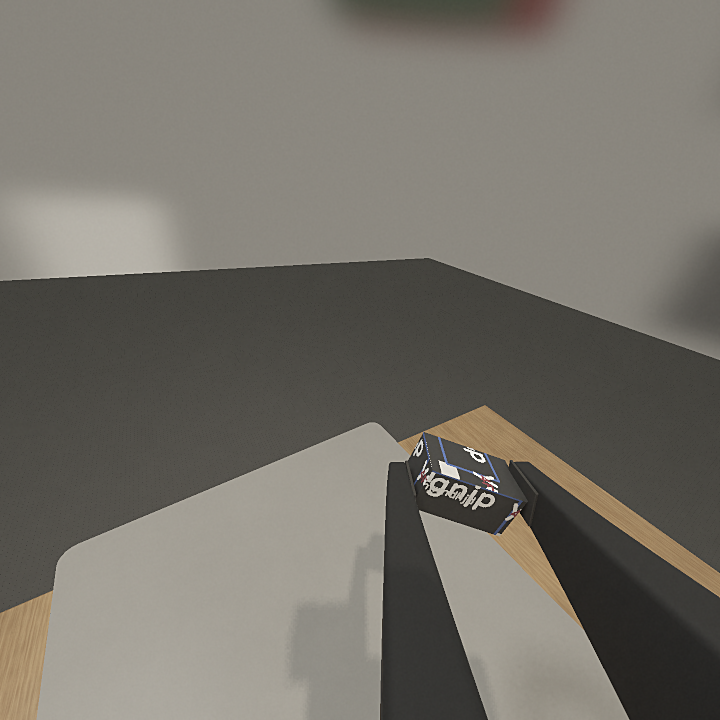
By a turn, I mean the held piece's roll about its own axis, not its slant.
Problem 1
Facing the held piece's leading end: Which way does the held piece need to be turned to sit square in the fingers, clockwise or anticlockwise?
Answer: clockwise

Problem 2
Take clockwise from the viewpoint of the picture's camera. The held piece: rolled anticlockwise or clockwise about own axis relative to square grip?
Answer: clockwise

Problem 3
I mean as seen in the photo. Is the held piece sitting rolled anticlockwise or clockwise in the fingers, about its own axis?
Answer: clockwise
